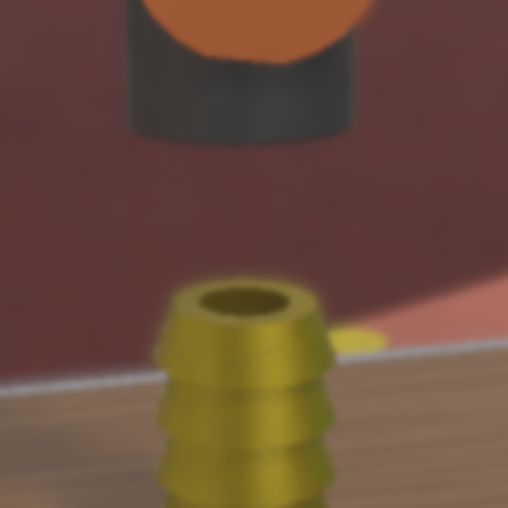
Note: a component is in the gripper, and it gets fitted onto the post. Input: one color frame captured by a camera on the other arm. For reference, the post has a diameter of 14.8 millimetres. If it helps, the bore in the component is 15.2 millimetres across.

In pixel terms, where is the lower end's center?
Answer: (240, 126)
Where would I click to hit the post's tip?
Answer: (244, 301)
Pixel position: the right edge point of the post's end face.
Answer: (317, 301)
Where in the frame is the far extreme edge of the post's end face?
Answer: (244, 279)
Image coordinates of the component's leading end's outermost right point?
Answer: (355, 125)
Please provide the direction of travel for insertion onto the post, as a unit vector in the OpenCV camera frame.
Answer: [0.02, 0.97, 0.25]
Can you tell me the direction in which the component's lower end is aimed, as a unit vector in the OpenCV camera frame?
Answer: [0.02, 0.99, 0.15]
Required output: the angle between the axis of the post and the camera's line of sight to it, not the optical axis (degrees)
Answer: 71°
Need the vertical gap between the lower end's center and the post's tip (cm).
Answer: 1.58 cm
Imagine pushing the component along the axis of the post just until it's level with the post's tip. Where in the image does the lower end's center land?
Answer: (240, 321)
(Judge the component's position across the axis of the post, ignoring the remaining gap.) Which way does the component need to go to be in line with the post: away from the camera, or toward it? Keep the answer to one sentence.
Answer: It needs to go away from the camera.
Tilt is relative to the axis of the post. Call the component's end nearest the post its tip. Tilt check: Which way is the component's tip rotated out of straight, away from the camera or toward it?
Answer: The tip is rotated 6° toward the camera.
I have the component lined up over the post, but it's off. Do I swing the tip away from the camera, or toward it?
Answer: Away from the camera.
